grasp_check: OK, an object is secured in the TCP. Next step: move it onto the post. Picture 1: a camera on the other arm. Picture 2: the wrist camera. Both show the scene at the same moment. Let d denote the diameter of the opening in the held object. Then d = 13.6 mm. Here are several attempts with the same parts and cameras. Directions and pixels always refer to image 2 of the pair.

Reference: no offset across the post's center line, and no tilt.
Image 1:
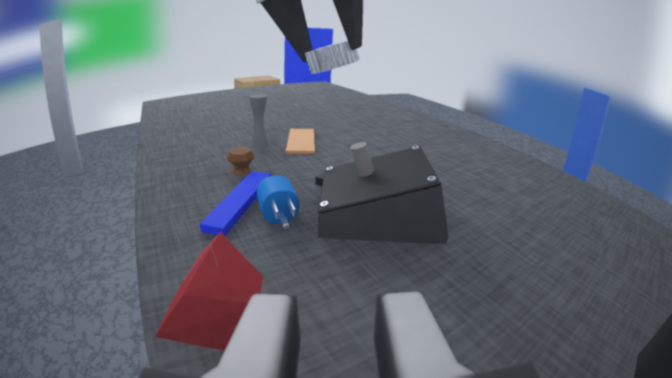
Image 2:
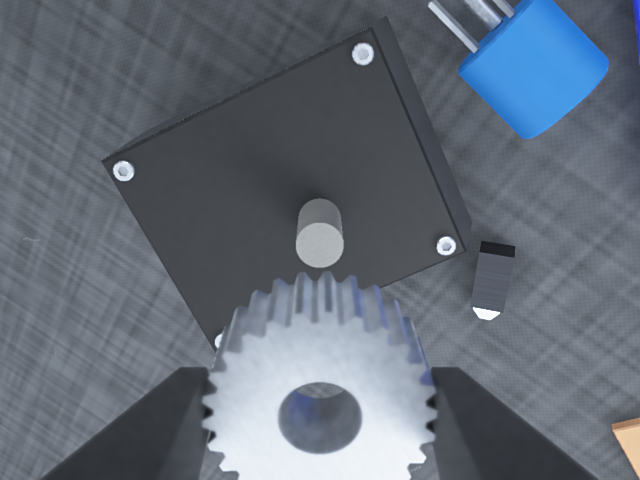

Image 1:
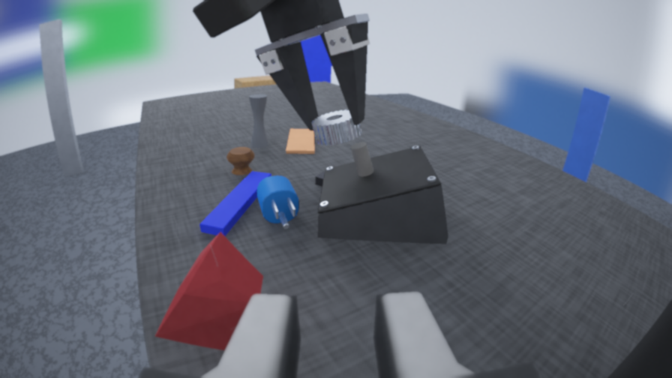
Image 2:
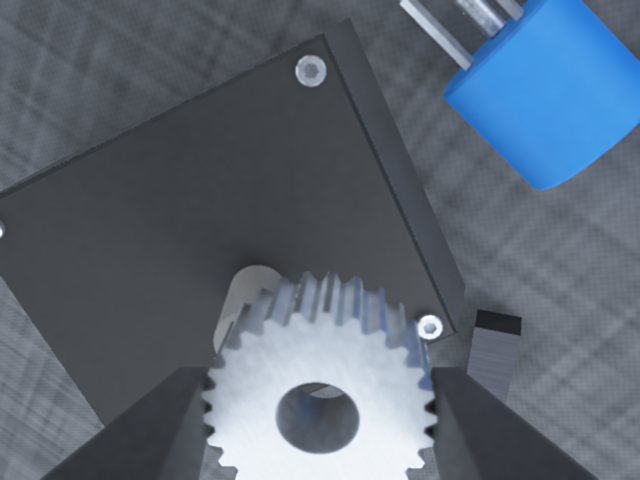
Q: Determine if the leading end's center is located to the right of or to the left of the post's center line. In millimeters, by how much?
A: right, 15 mm
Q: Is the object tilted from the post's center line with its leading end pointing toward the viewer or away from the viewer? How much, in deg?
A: toward, 1°
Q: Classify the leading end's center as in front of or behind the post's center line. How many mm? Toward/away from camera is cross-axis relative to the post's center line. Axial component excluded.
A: in front, 2 mm
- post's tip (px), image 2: [247, 342]

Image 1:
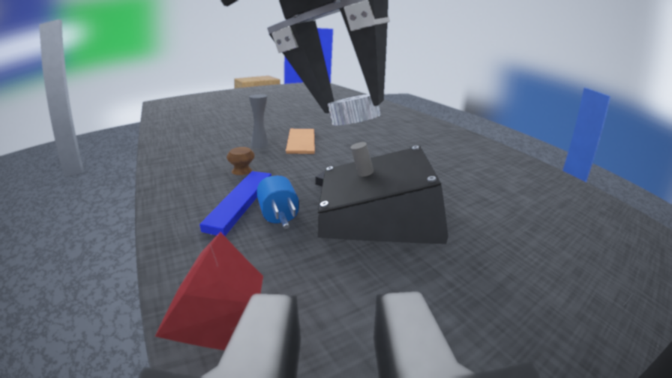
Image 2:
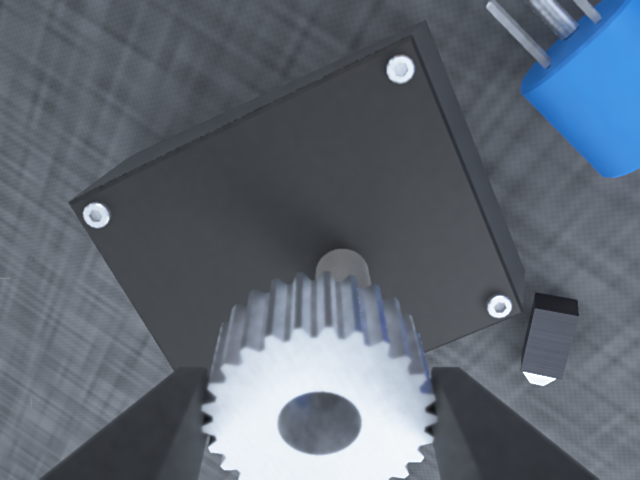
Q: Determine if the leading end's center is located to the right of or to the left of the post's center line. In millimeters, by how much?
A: left, 6 mm
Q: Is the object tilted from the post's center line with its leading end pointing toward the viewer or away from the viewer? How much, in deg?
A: toward, 8°
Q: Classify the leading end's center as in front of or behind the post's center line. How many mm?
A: in front, 3 mm
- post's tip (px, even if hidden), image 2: [345, 316]

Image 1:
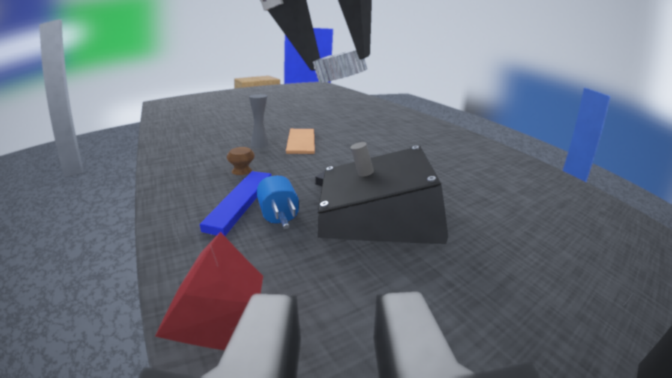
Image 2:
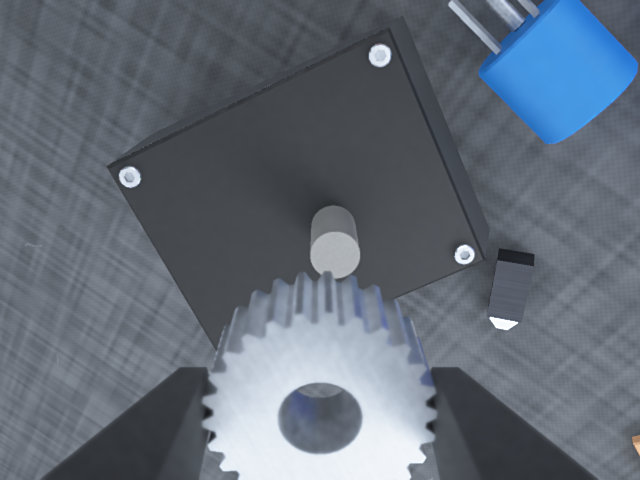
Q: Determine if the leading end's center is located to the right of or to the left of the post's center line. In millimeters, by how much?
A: left, 4 mm
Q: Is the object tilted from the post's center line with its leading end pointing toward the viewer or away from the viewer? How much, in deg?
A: 0°
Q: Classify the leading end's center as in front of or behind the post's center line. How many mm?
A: 0 mm
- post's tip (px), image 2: [335, 255]
